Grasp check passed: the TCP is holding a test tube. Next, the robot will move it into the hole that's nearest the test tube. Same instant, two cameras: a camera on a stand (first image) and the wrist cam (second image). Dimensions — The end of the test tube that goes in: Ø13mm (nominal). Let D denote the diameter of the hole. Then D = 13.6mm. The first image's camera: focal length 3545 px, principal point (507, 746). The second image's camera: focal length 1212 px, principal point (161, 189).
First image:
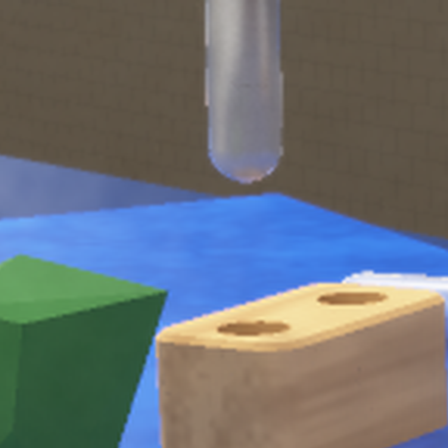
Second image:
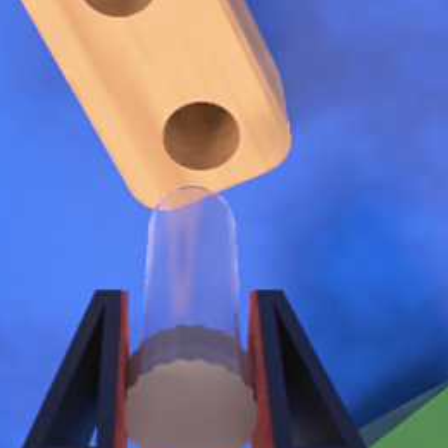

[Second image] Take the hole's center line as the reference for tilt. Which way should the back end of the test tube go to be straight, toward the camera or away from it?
Away from the camera, by 2°.
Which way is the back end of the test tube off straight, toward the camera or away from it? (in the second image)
Toward the camera, by 2°.
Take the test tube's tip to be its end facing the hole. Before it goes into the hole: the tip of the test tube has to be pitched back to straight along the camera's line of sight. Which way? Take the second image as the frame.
Toward the lens
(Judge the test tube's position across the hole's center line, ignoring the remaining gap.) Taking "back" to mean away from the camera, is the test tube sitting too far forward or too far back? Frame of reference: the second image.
too far forward
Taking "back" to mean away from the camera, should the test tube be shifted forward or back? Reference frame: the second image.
back
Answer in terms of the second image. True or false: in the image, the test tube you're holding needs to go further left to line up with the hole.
False
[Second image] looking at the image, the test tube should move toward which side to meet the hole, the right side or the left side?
the right side
